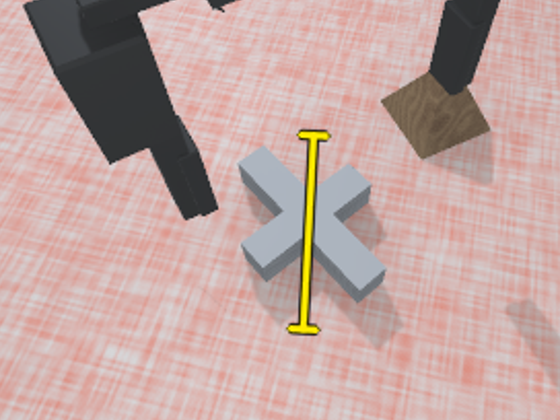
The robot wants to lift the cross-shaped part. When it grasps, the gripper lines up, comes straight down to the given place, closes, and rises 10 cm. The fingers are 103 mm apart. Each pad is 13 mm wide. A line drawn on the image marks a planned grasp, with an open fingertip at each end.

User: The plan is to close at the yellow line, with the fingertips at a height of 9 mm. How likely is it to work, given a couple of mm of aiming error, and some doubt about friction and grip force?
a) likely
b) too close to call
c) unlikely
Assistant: a
